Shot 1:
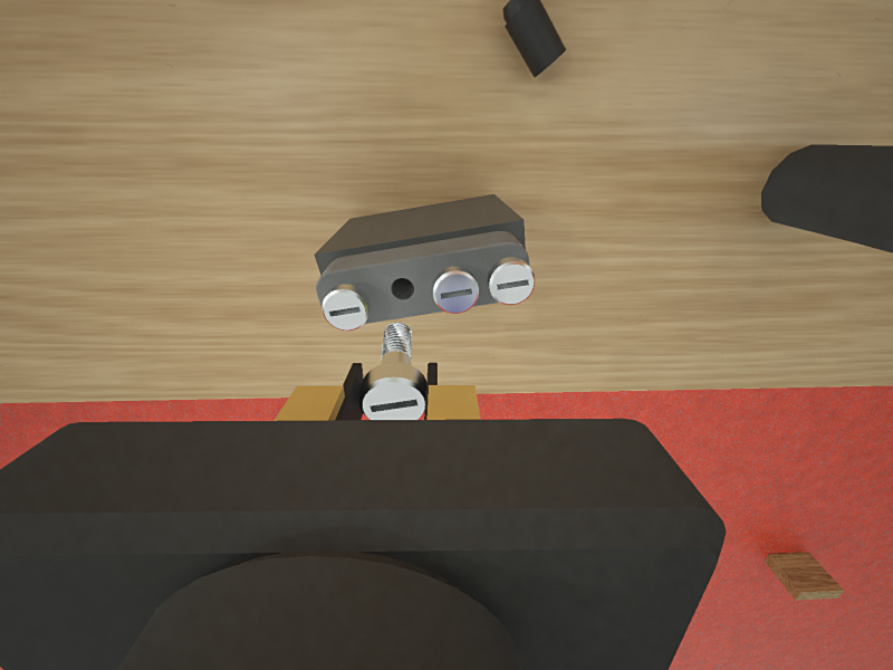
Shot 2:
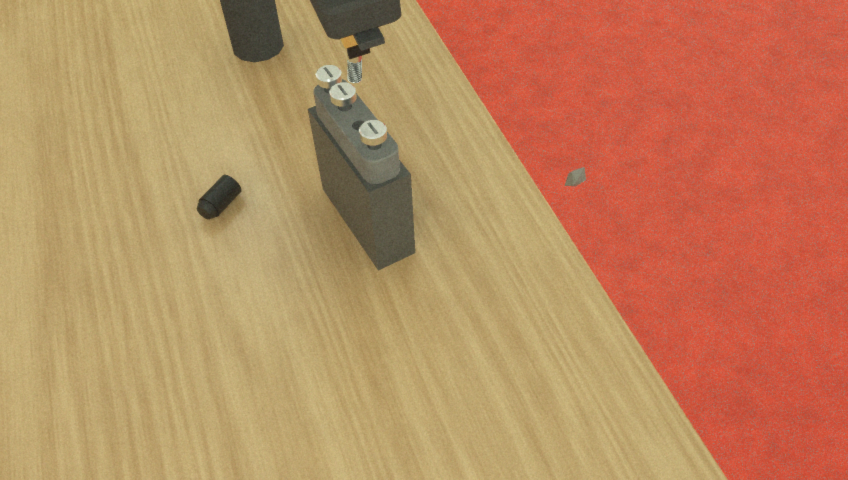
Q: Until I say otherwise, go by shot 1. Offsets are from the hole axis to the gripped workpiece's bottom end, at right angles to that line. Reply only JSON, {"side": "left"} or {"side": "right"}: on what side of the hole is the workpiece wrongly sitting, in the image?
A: {"side": "right"}

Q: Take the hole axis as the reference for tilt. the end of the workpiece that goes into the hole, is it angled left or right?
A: left

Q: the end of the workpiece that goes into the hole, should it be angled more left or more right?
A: right

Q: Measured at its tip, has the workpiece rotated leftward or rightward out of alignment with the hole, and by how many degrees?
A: Leftward, 4°

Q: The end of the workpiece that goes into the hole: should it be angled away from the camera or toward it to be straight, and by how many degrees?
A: Away from the camera, 6°

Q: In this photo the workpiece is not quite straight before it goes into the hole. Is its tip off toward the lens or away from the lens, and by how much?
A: Toward the lens, 6°

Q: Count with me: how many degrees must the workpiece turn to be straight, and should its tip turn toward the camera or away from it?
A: 6 degrees, away from the camera.
